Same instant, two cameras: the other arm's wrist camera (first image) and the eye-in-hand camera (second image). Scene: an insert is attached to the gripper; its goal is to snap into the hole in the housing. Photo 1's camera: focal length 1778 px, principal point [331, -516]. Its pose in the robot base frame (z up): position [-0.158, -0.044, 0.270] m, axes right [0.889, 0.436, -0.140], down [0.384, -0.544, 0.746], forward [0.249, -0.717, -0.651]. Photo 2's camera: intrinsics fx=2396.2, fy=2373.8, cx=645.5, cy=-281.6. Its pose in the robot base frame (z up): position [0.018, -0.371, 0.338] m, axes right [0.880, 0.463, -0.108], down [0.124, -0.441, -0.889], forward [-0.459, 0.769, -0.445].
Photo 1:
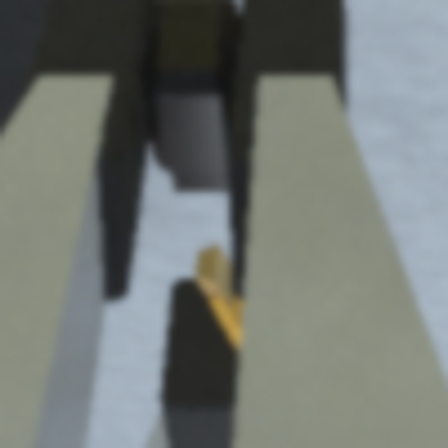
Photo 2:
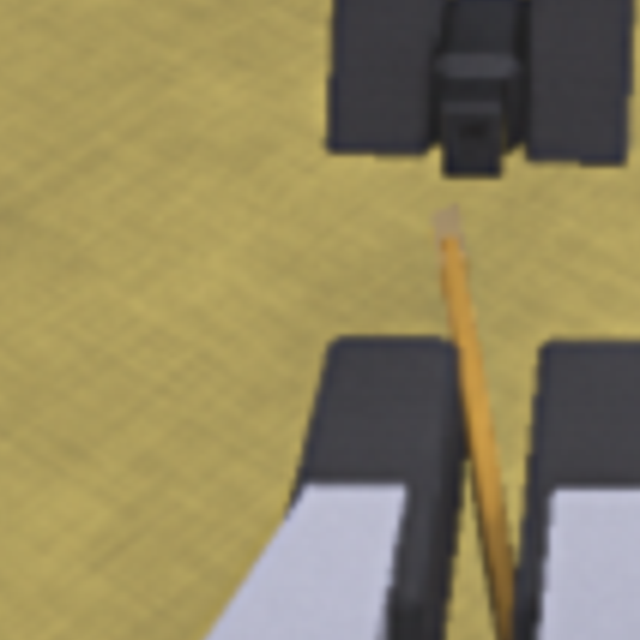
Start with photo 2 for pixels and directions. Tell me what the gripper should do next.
Swing the insert's back end 11° left and 3° toward the camera, pivoting on its tip. Move the insert 1.1 mm right and 2.4 mm away from the camera. Then slide it straight in.
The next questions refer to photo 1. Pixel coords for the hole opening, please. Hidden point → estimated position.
[204, 158]
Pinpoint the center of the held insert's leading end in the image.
[205, 263]
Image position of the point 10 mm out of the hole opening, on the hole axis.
[209, 204]
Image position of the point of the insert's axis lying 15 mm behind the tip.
[237, 310]
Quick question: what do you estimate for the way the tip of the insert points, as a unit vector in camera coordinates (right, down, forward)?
[-0.20, -0.68, -0.71]
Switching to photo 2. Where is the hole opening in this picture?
[471, 144]
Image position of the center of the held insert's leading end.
[445, 224]
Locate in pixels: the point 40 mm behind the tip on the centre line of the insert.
[497, 554]
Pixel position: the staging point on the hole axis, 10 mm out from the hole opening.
[462, 198]
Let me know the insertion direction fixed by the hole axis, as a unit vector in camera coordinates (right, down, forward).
[0.02, -0.33, 0.94]
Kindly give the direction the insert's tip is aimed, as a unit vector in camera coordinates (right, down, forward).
[-0.17, -0.41, 0.90]
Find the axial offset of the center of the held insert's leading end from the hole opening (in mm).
18.6 mm
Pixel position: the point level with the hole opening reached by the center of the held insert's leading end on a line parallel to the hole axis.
[463, 120]
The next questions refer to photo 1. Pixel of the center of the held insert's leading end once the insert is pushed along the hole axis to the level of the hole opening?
[195, 180]
